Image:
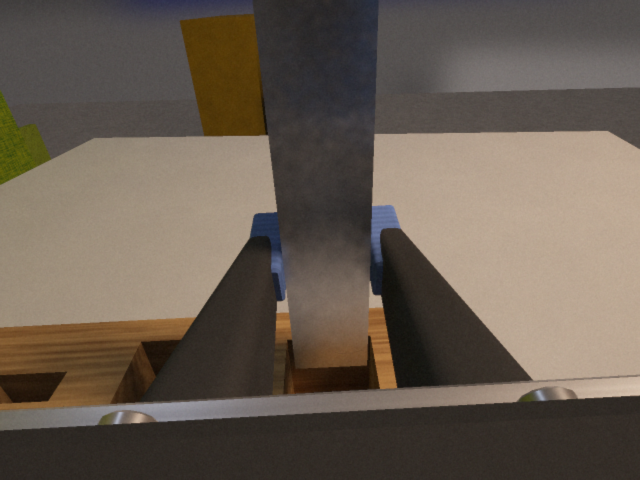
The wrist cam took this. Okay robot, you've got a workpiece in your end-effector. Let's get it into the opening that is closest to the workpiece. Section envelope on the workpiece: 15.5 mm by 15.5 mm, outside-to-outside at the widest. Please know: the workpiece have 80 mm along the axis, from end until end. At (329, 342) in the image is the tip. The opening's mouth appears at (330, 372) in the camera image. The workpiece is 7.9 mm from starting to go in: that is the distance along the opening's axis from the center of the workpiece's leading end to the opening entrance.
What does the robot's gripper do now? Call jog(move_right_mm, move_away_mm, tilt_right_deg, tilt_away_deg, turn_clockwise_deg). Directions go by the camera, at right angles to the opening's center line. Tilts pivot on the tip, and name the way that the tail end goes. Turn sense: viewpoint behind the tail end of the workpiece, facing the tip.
jog(-0.2, -2.2, 0, 0, 0)
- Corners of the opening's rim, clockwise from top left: (286, 339), (370, 335), (384, 411), (281, 416)
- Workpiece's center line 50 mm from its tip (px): (320, 129)
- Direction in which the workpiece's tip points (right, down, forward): [0.04, 0.85, 0.53]
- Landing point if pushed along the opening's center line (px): (331, 364)
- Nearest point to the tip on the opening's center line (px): (329, 349)
